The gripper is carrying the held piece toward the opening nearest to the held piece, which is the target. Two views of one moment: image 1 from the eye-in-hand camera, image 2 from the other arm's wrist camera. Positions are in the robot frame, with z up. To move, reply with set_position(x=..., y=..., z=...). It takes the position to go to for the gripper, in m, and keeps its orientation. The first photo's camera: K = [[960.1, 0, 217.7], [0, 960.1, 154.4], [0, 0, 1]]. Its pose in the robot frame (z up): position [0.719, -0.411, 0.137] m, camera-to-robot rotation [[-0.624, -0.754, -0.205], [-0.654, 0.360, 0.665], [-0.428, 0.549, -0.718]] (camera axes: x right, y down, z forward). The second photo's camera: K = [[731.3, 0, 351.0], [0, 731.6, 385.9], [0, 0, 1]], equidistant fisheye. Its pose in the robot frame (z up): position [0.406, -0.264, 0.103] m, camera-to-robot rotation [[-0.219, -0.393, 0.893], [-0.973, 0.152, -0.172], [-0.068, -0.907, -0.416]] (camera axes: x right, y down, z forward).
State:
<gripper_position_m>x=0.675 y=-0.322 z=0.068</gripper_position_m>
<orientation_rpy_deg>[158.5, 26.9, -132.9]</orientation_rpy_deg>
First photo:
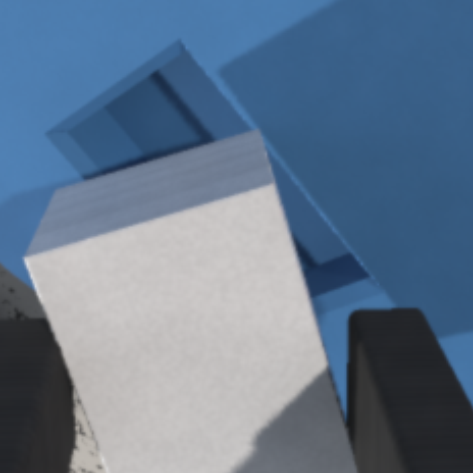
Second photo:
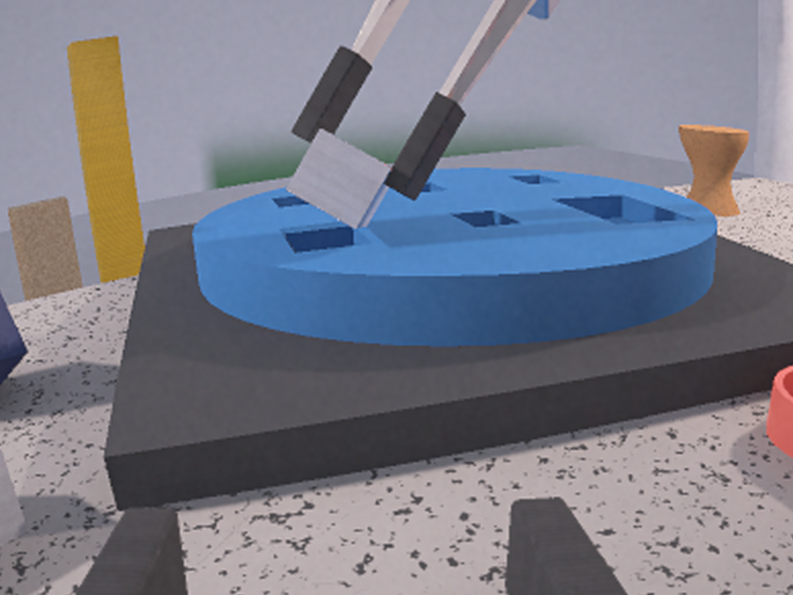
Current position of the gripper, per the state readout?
x=0.675 y=-0.322 z=0.068
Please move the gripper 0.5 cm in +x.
set_position(x=0.680, y=-0.322, z=0.068)
